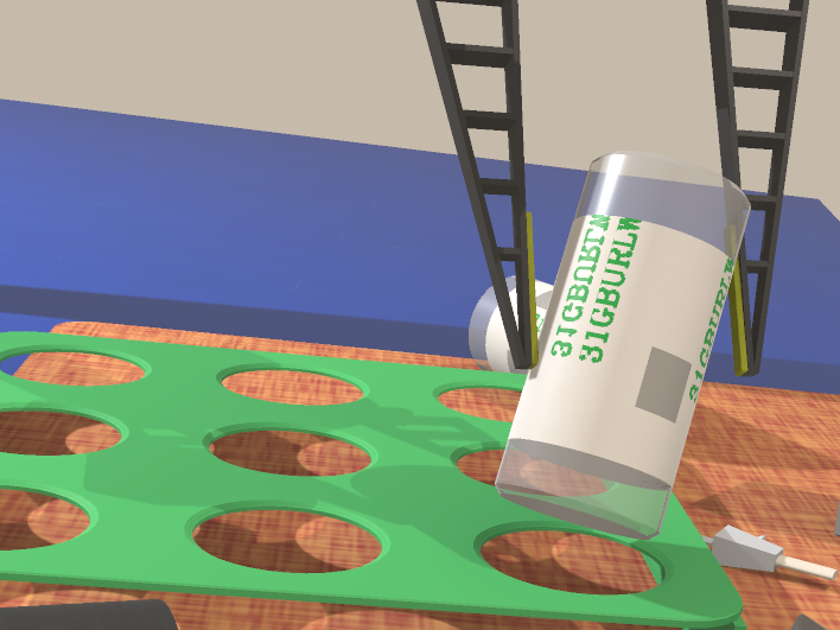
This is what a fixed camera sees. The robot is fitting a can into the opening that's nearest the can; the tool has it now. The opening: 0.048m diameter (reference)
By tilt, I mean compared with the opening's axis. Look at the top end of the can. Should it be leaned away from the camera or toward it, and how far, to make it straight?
Toward the camera, 23.6 degrees

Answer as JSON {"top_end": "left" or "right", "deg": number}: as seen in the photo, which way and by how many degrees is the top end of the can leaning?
{"top_end": "right", "deg": 8.5}

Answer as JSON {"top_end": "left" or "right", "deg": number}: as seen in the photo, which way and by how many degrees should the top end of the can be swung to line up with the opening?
{"top_end": "left", "deg": 8.5}

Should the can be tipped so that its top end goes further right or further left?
left

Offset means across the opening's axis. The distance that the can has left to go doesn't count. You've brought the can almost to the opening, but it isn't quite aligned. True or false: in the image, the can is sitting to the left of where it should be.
True
